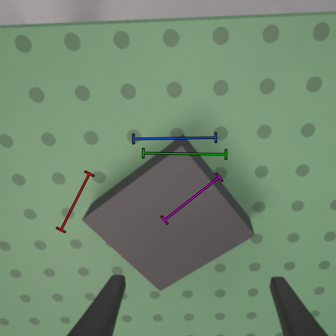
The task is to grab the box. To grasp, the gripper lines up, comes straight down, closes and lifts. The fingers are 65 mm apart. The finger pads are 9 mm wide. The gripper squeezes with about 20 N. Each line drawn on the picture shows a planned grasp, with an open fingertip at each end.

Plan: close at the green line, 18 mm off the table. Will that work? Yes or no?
No
